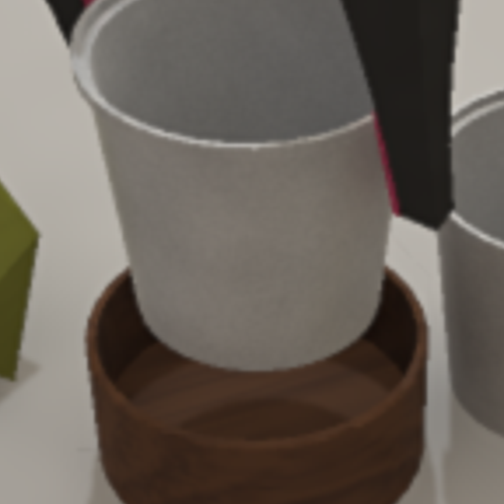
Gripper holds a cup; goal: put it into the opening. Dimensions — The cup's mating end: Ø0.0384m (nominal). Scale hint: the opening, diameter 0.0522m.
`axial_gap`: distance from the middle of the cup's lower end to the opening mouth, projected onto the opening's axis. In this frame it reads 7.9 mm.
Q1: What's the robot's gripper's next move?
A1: It's lined up and straight, so slide it straight in.

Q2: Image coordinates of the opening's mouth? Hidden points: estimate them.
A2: [257, 330]

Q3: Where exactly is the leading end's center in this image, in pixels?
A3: [259, 291]

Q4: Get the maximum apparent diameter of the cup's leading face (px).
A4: 241 px

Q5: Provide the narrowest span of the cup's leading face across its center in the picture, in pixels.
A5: 152 px

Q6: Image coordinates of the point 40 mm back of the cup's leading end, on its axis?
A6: [249, 71]

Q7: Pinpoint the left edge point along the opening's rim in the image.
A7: [95, 335]

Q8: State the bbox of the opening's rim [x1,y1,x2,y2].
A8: [95, 232, 417, 440]

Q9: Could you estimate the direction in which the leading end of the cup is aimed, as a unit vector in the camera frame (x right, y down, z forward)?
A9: [-0.05, 0.66, 0.75]

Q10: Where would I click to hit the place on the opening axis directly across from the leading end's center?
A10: [256, 292]

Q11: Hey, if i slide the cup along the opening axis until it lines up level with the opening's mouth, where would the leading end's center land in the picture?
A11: [261, 330]
